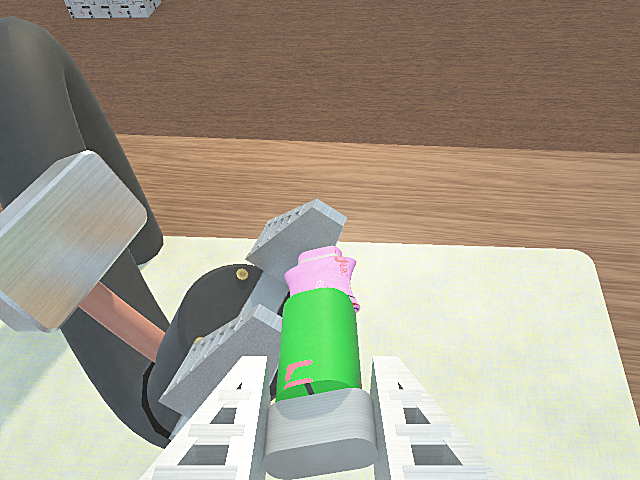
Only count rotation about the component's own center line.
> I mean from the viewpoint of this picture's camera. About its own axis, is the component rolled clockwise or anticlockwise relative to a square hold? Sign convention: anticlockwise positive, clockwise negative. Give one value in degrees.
16

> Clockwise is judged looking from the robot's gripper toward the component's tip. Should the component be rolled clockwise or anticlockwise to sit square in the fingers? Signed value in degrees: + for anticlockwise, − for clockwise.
-16

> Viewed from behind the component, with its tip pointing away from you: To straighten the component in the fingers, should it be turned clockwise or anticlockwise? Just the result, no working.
Clockwise

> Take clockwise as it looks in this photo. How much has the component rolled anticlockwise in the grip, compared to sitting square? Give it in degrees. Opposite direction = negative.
16
